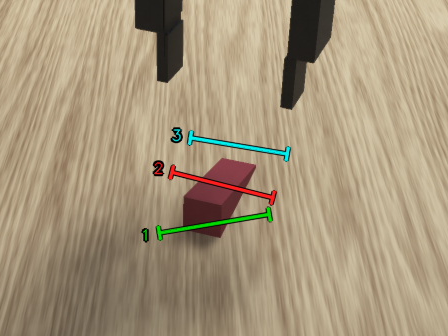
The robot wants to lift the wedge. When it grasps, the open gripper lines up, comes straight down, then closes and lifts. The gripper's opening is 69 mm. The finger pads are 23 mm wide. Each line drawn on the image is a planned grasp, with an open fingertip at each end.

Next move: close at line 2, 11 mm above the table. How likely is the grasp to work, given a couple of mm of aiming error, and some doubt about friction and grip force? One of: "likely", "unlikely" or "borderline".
likely
